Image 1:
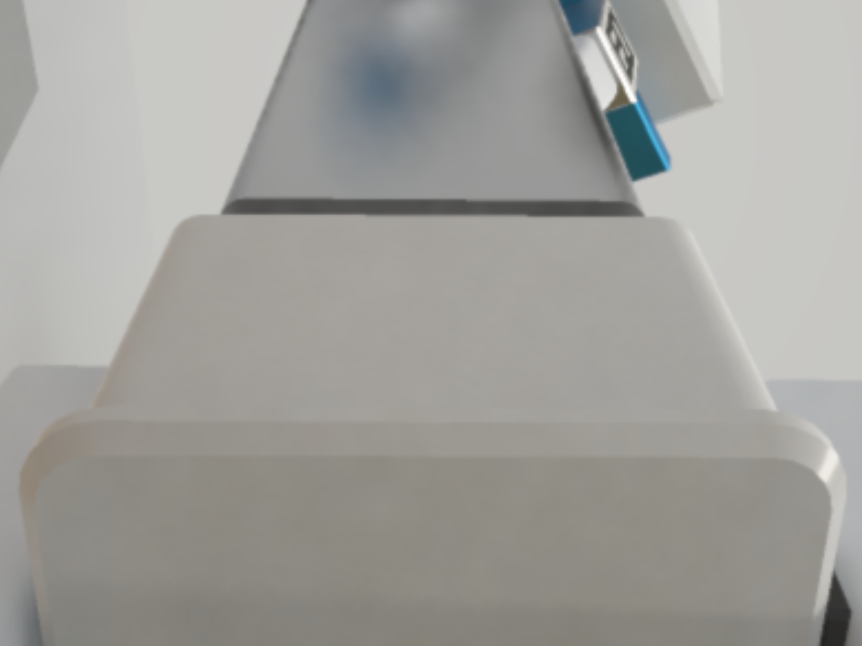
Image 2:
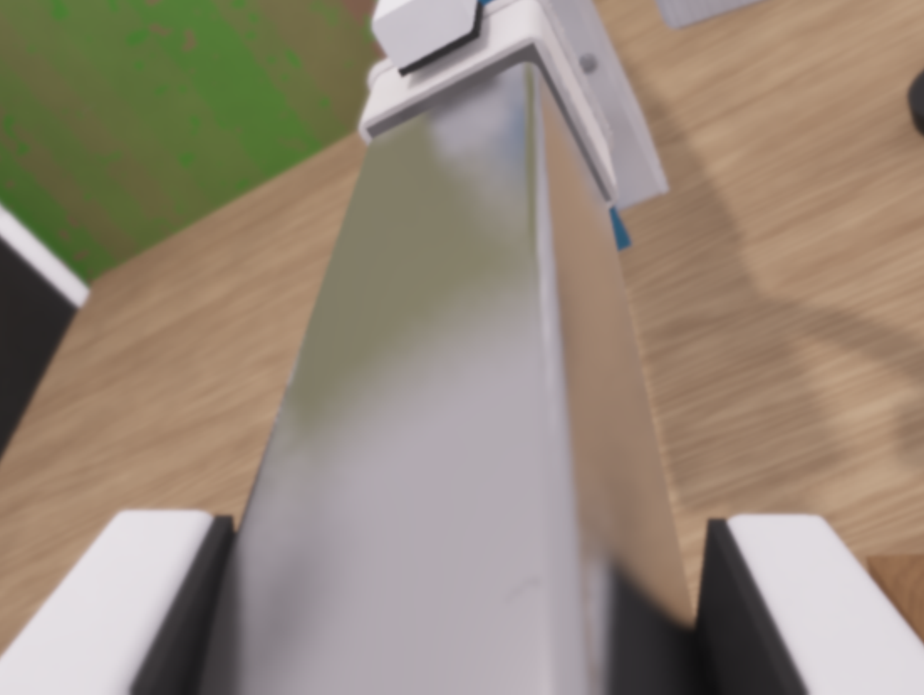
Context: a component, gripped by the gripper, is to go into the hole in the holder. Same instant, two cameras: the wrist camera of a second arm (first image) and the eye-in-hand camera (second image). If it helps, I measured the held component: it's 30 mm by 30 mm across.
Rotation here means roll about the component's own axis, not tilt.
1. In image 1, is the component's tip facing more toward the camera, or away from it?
toward
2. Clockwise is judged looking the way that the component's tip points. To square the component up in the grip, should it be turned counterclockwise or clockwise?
clockwise
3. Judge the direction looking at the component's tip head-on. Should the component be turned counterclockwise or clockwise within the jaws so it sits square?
counterclockwise
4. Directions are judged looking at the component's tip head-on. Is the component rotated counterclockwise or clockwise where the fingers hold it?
clockwise
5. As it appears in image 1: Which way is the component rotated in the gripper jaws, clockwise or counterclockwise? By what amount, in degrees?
28.6° clockwise
